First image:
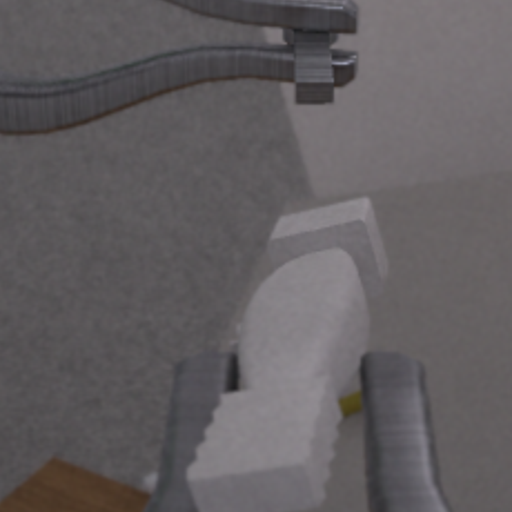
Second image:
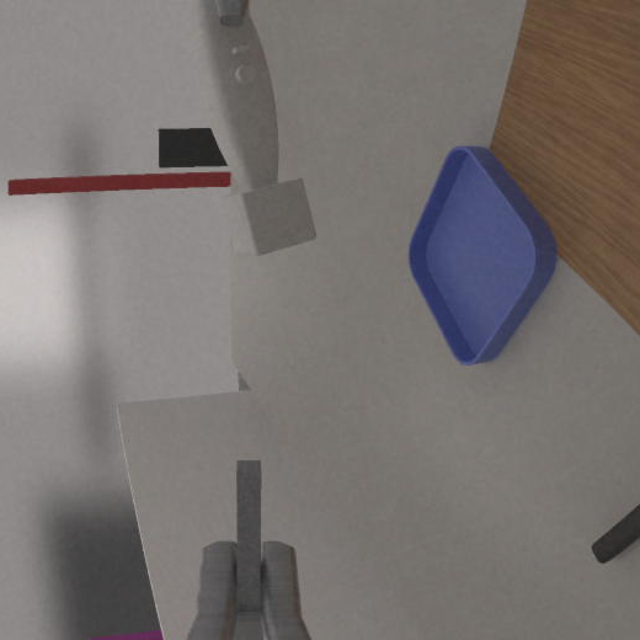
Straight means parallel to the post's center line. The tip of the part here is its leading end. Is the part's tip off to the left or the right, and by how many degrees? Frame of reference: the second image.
The right, 14.4°

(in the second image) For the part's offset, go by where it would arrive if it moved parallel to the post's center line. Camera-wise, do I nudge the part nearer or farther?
nearer

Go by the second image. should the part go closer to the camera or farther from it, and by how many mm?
closer to the camera, 1.6 mm

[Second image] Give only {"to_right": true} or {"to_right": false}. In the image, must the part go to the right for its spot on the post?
{"to_right": false}

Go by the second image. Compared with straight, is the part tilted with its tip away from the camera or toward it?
It's tilted with its tip away from the camera.

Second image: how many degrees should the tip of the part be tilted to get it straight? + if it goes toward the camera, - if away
+8.5°

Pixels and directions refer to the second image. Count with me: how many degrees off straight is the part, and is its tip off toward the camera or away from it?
8.5 degrees, away from the camera.
